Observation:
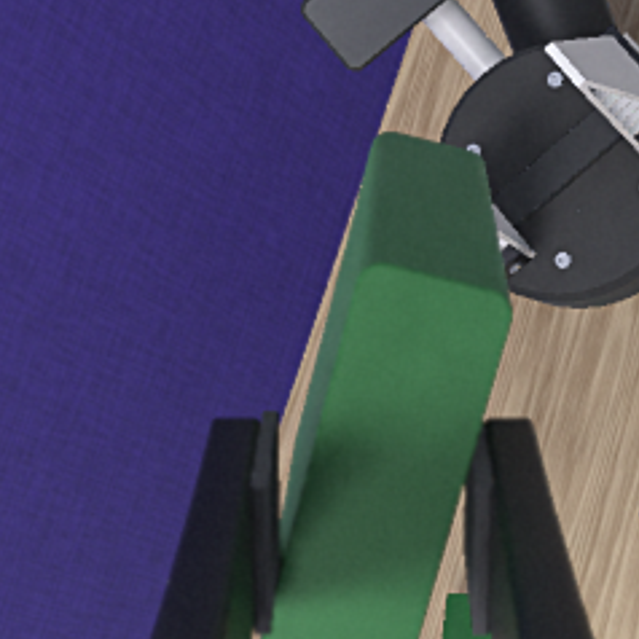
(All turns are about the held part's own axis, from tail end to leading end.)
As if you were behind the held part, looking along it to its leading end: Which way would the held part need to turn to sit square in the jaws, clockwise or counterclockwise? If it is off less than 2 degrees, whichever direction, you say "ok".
counterclockwise
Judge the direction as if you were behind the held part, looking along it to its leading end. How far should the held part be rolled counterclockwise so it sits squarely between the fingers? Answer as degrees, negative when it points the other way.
14
